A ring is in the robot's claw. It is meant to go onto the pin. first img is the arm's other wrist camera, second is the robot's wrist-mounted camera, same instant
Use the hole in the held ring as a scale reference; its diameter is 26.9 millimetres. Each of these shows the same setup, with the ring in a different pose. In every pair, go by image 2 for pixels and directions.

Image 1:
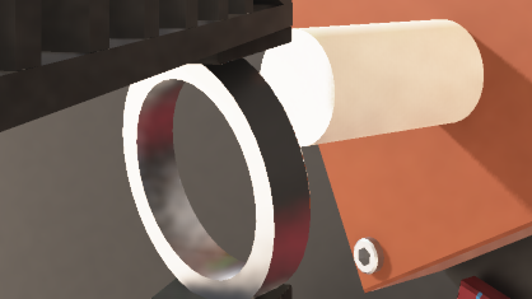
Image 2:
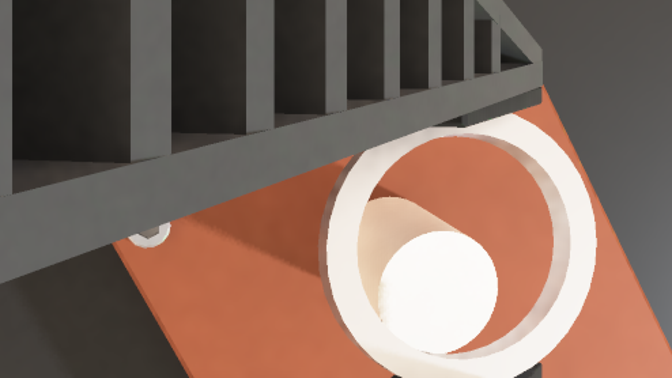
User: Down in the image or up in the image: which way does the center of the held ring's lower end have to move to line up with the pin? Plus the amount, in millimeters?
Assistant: Down, 9.3 mm
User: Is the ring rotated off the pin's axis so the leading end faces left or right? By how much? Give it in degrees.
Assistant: 0°
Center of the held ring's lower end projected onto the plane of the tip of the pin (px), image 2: [427, 225]

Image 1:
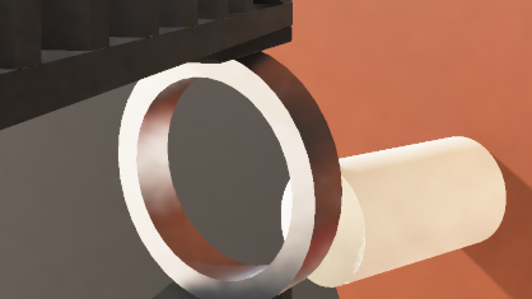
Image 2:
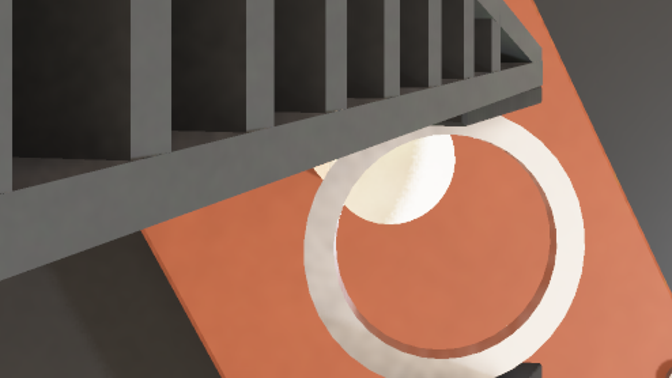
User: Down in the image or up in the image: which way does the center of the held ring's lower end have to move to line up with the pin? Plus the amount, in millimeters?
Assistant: Up, 8.9 mm
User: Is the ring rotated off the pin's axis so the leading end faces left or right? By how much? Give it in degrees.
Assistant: Right, 10°
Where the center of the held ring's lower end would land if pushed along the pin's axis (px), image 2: [427, 225]

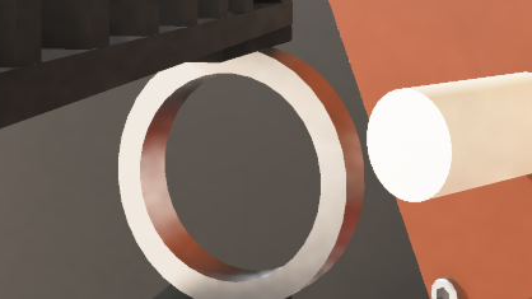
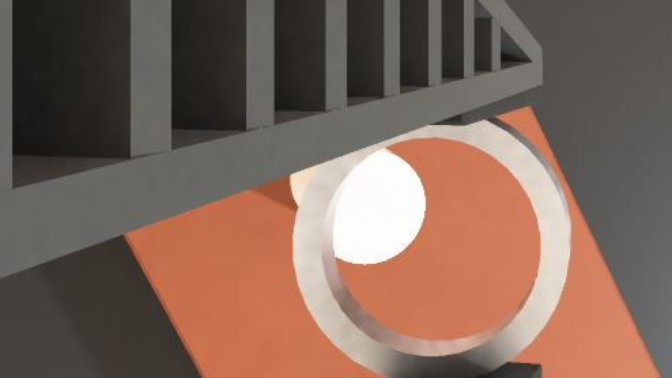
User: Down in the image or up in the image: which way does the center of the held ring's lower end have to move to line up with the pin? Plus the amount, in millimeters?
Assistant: Down, 0.4 mm
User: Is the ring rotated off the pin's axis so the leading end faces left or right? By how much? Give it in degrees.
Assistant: Right, 21°
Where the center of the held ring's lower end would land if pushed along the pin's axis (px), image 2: [399, 202]

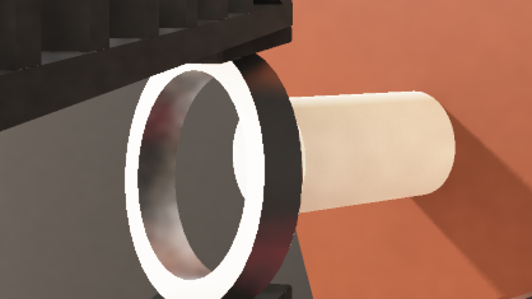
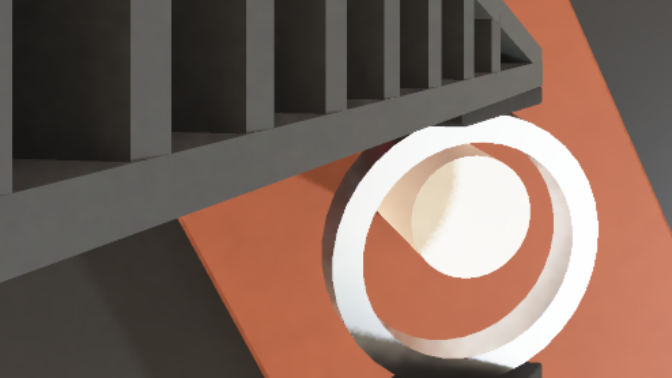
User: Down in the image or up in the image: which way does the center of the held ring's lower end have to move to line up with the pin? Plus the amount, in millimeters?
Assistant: Down, 0.5 mm
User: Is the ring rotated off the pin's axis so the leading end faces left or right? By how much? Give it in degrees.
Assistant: Left, 3°
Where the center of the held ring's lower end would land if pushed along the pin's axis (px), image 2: [433, 216]

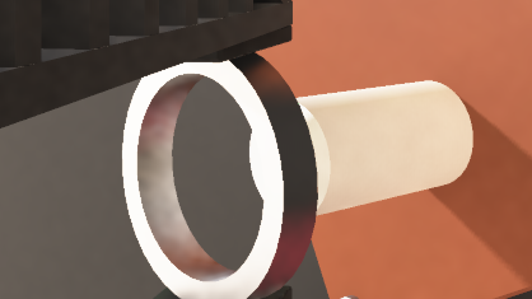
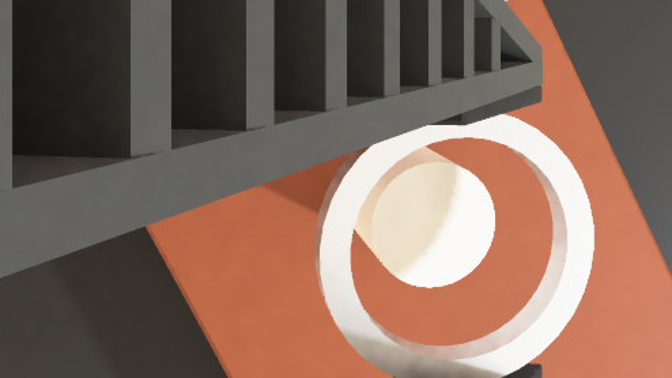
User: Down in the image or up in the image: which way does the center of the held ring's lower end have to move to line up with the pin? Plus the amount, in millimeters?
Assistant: 0.0 mm
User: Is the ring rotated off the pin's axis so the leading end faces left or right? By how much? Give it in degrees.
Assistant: 0°
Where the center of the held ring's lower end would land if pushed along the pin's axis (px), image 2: [434, 224]

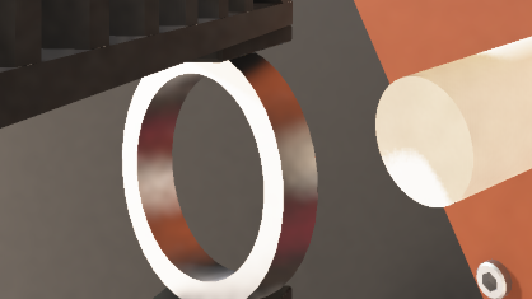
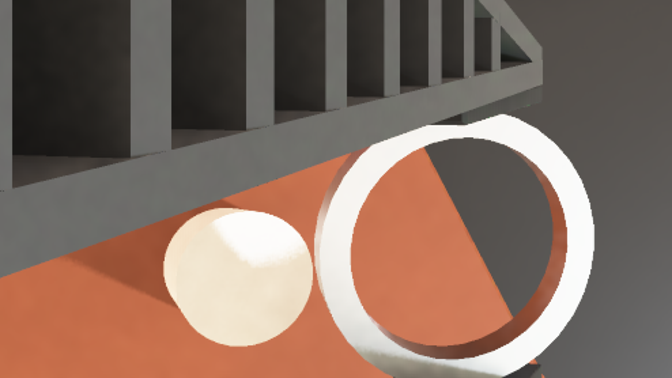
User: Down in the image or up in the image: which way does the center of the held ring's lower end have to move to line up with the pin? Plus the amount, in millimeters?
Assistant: Down, 5.0 mm
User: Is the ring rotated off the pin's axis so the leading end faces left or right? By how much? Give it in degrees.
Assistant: Right, 3°
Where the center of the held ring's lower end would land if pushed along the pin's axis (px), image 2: [425, 235]
